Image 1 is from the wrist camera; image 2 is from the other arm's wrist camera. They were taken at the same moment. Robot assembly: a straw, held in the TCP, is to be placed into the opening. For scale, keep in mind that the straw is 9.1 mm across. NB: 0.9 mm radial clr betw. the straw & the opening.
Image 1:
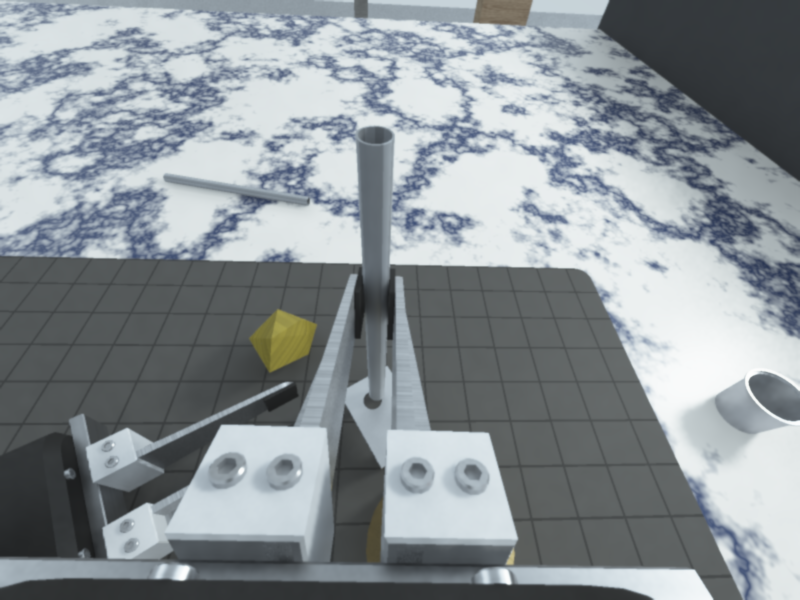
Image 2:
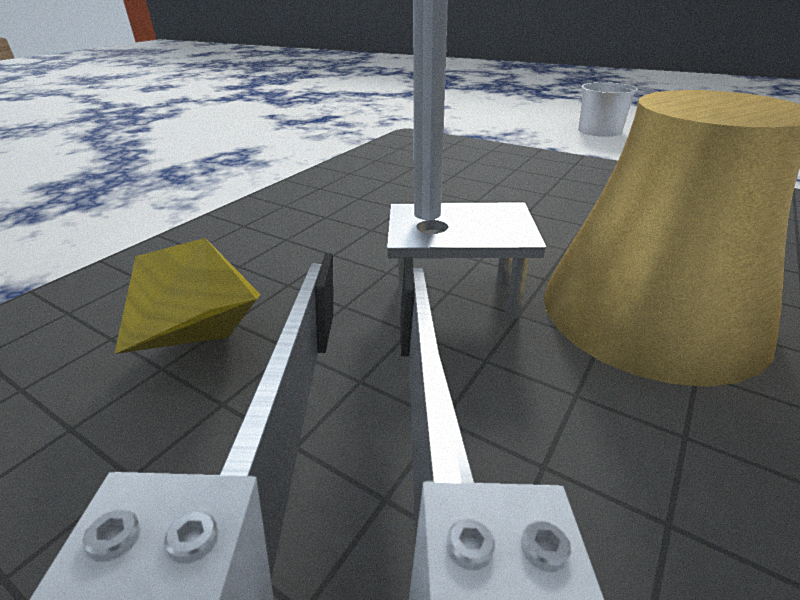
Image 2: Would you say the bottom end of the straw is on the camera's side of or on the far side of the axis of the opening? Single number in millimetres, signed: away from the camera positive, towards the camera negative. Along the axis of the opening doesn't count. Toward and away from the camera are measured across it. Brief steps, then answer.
Image 2: tip at (427, 214), opening at (432, 226)
Image 1: tip at (376, 393), opening at (372, 400)
Let g be the gap along the axis, d the offset away from image 2's camera, and s the offset to the right in image 2
s ≈ -1.7 mm
In image 2 it looks 4.0 mm out along the axis: 0.9 g + 0.44 d = 4.0
In image 1 it looks 2.5 mm across the axis (right is positive): 0.89 d + 0.45 s = 2.5
Solving: g = 2.7 mm, d = 3.7 mm
So: 3.7
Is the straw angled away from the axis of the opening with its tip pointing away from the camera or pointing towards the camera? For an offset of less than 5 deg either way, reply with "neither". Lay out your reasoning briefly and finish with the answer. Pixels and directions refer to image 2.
Tip at (427, 214)
50 mm back along its center line: (429, 46)
If it were straight, that would be at (430, 46)
The difference has a component of 0.1 px towards the camera
At about 0.48 px/mm, that's 0.1 / 0.48 = 0.2 mm
Its rear end leans asin(0.2 / 50) = 0° that way
So: neither
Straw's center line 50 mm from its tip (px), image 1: (376, 351)
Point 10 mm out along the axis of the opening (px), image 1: (372, 393)
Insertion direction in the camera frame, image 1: [-0.06, 0.60, 0.80]
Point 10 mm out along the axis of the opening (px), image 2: (433, 198)
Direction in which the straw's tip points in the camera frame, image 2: [0.02, 0.82, 0.57]
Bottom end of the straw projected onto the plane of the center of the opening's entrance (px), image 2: (427, 221)
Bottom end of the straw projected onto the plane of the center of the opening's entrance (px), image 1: (376, 394)
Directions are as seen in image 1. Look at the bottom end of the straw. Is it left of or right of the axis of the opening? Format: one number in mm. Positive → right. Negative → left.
2.5
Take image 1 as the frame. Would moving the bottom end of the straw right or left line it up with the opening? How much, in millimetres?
Left, 2.5 mm
